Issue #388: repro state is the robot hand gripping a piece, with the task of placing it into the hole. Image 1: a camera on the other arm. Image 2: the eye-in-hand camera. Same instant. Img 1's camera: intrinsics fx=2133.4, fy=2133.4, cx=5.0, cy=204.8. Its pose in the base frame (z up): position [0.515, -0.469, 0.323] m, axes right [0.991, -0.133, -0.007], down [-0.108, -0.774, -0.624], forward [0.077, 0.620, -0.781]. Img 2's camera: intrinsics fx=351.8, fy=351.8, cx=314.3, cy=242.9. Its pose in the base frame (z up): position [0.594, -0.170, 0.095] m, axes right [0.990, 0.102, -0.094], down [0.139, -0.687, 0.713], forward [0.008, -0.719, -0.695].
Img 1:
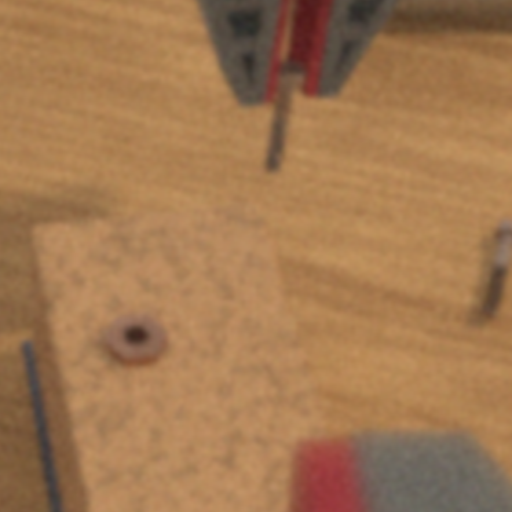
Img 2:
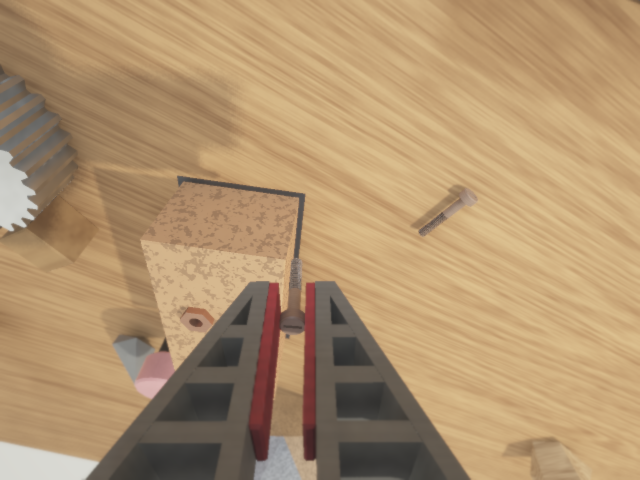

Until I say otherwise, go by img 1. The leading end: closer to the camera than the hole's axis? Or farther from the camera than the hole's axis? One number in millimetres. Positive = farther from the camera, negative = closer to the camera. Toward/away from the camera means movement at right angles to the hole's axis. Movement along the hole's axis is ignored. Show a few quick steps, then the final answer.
Img 1: leading end at [272, 169], hole at [136, 335]
Img 2: leading end at [296, 262], hole at [195, 322]
Let g be the gap along the axis, d the offset away from img 1's camera, and s the offset to the right in img 1
s ≈ 21.1 mm
In img 1 it looks 29.8 mm out along the axis: 0.66 g + 0.75 d - 0.03 s = 29.8
In img 2 it looks -22.1 mm out along the axis: 0.83 g - 0.55 d - 0.05 s = -22.1
Solving: g = 1.0 mm, d = 39.7 mm
Answer: 39.7

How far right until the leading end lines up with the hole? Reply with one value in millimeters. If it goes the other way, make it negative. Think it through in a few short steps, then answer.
Leading end at [272, 169], hole at [136, 335]
Gap along the axis ≈ 1.3 mm
Pushed straight in, it lands at [272, 174]
Its miss has a component of 125.1 px right
Scale that way ≈ 5.94 px/mm
Offset = 125.1 / 5.94 = 21.1 mm
Answer: -21.1

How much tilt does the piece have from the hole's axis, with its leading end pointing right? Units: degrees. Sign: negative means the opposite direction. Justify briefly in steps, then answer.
Leading end at [272, 169]
20 mm back along its center line: [287, 76]
If it were straight, that would be at [280, 83]
The difference has a component of 6.8 px right
At about 5.98 px/mm, that's 6.8 / 5.98 = 1.1 mm
Its rear end leans asin(1.1 / 20) = 3° that way, so its leading end points left
Answer: -3

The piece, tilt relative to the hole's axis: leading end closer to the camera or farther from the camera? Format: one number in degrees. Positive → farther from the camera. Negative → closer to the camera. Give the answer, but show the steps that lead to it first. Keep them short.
If it were straight, the piece would be seen about 46° from end-on
It's seen about 52° from end-on
Its rear end leans 52 - 46 = 6° farther from the camera, so its leading end points closer to the camera
Answer: -6

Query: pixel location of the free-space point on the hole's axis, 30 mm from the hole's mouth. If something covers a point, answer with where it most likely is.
[140, 205]

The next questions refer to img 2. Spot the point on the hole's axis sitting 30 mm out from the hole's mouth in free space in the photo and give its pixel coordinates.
[155, 417]

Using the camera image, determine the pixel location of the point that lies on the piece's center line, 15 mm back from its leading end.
[294, 304]

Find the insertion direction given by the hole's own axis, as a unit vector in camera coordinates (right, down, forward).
[0.08, -0.63, 0.77]

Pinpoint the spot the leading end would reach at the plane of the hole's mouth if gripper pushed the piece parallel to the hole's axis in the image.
[297, 258]

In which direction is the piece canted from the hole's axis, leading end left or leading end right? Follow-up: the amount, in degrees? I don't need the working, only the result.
3° left

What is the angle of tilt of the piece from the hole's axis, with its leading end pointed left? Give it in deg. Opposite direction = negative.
3
